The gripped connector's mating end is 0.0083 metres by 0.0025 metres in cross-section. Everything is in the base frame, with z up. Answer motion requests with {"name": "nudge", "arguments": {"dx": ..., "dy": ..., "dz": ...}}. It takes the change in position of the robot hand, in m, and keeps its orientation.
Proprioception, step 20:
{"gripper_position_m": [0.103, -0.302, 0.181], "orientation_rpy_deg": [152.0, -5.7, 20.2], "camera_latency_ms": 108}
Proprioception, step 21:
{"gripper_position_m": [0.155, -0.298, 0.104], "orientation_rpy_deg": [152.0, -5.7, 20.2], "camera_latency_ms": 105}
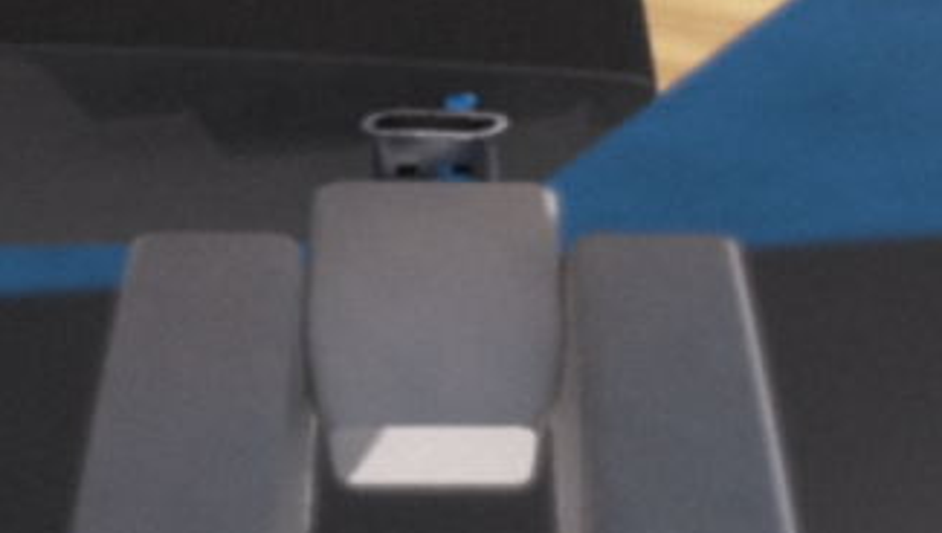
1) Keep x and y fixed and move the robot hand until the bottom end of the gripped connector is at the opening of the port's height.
{"name": "nudge", "arguments": {"dx": 0.000, "dy": 0.000, "dz": -0.002}}
